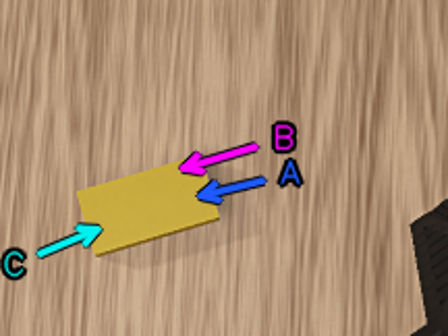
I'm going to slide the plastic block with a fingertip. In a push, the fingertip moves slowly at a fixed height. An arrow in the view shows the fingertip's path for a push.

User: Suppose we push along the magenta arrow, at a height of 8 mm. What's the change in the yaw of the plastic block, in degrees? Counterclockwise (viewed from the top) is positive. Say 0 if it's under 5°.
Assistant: 11
